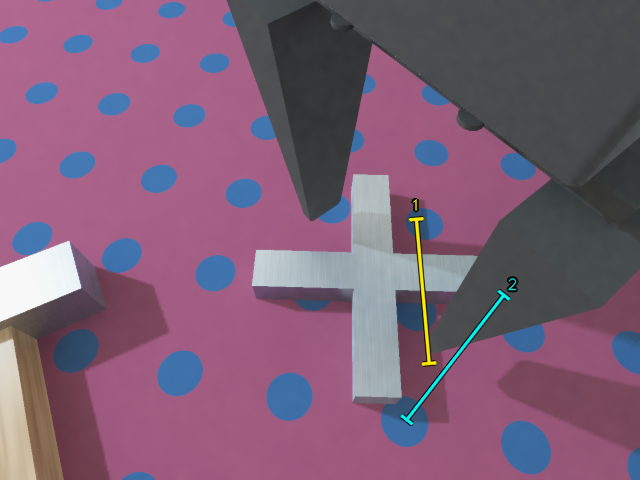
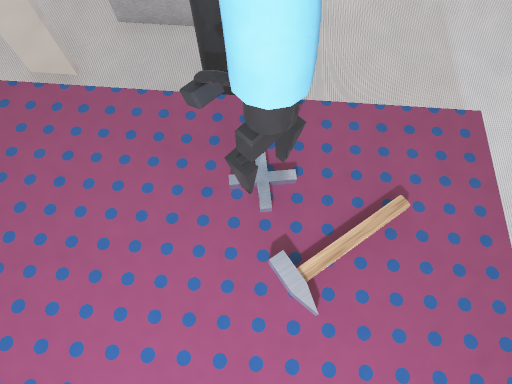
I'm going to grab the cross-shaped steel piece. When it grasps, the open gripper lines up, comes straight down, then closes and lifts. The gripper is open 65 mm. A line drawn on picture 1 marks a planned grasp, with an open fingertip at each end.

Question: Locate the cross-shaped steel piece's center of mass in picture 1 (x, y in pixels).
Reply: (372, 277)

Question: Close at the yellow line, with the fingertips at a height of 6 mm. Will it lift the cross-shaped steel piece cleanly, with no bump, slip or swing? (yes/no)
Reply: yes
